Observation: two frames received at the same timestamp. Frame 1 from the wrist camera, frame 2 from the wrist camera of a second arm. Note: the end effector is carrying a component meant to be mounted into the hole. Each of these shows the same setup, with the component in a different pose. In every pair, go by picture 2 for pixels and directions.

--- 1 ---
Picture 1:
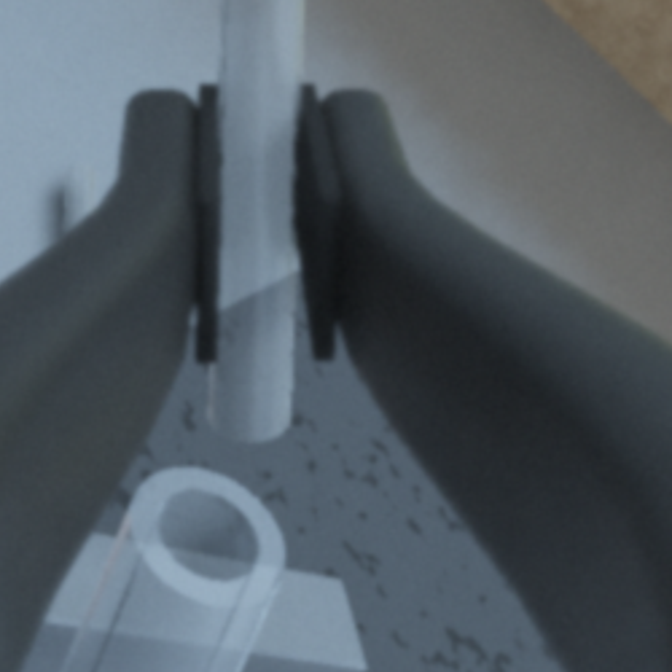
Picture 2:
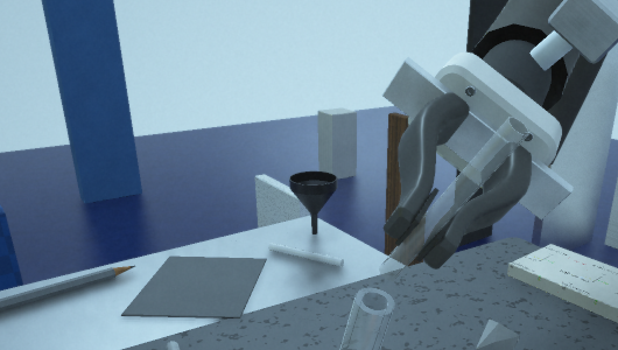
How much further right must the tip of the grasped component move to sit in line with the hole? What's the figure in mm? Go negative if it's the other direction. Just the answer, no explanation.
-1.4
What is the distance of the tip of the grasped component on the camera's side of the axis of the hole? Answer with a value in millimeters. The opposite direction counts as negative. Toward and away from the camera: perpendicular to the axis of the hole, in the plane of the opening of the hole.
-1.0

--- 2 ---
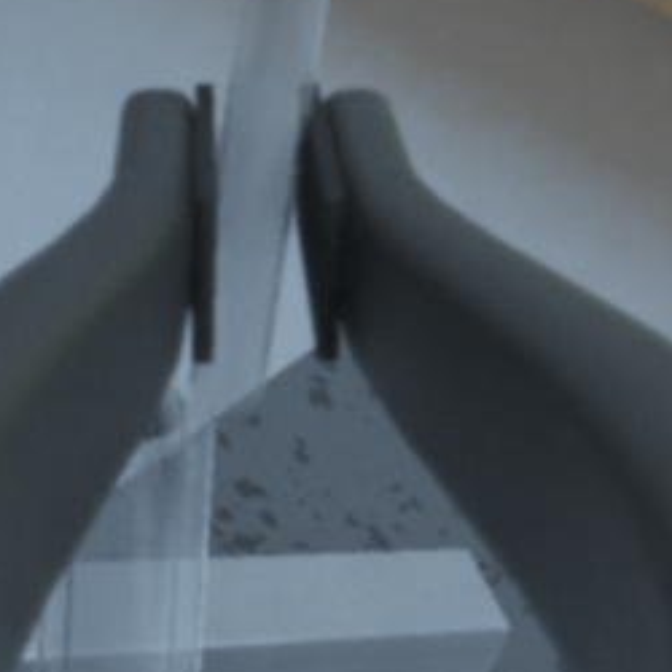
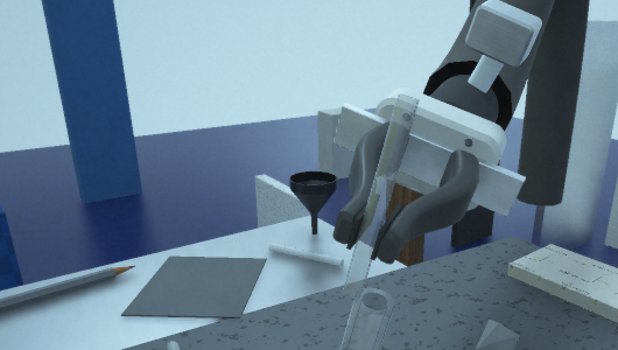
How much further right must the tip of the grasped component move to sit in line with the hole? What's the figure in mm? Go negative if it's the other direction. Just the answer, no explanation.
+9.8

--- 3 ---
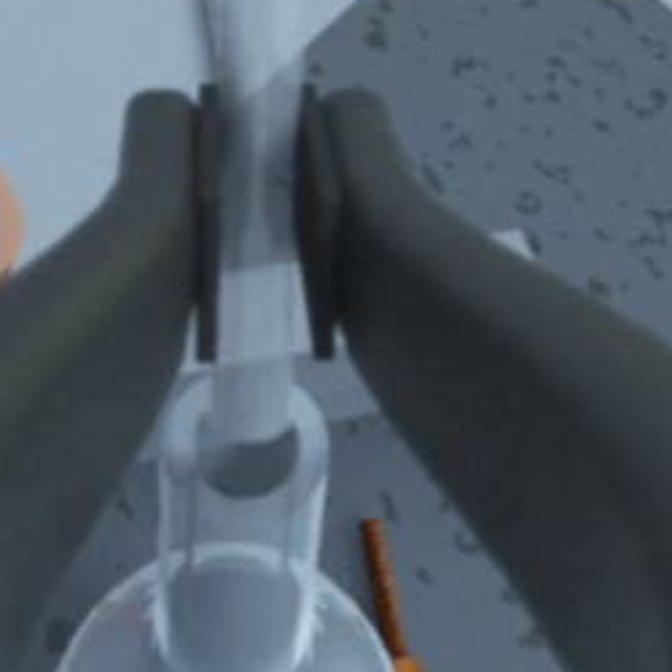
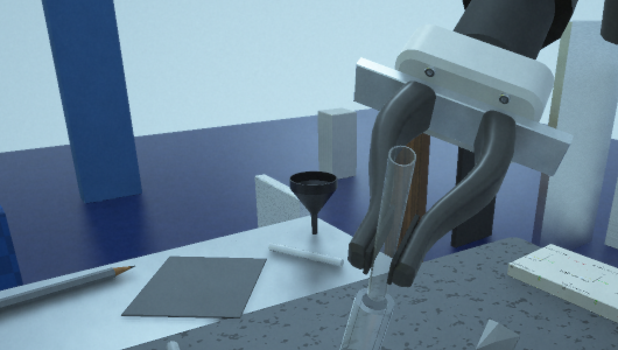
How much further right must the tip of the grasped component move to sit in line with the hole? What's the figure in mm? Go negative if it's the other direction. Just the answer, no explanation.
+0.2
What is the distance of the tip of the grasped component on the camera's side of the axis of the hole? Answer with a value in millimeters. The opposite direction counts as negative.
-0.1

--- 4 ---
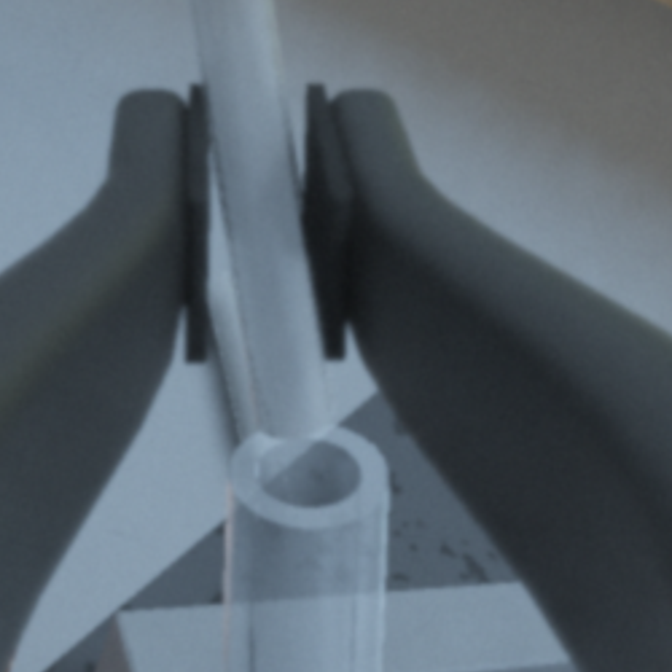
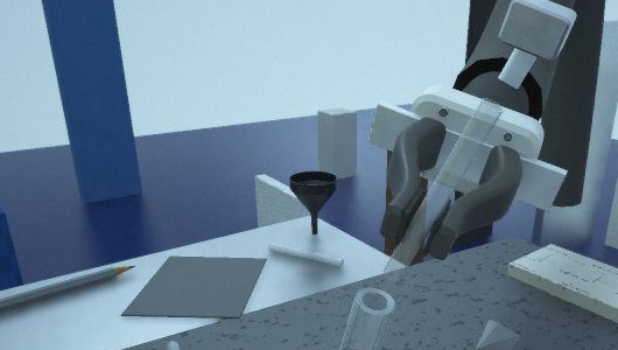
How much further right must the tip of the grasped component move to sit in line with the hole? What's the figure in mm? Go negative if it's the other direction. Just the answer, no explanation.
-3.2
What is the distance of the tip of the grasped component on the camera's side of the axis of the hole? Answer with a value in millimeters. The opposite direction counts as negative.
-6.1

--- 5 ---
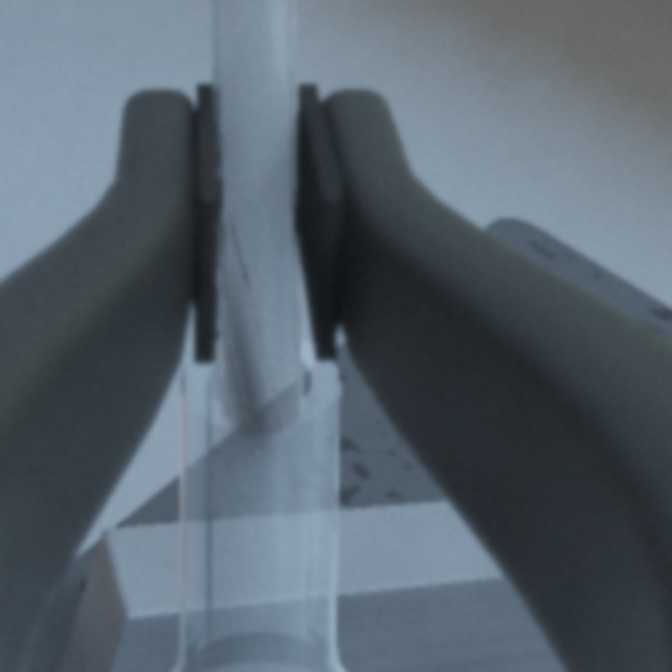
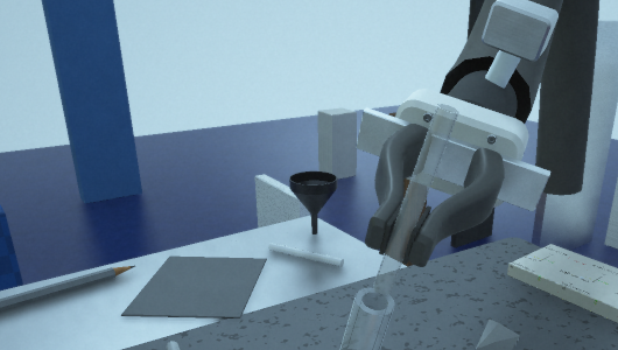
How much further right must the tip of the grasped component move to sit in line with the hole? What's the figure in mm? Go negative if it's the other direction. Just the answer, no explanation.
-1.2
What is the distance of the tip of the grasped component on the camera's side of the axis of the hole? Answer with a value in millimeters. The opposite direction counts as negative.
-7.1
